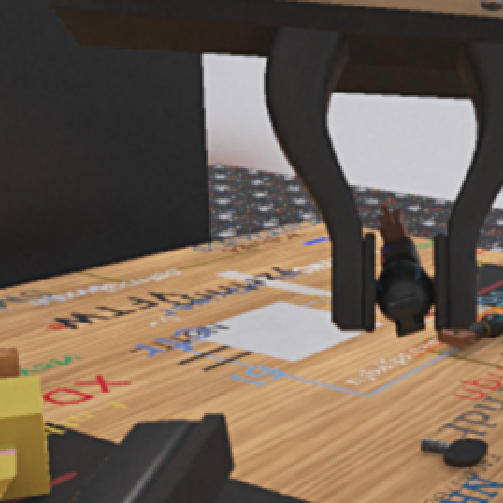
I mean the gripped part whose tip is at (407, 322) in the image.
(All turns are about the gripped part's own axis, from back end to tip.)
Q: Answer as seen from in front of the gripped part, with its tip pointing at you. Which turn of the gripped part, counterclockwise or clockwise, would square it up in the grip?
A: Clockwise

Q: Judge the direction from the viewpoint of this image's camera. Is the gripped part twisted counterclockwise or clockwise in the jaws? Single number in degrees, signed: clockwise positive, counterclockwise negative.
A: -19
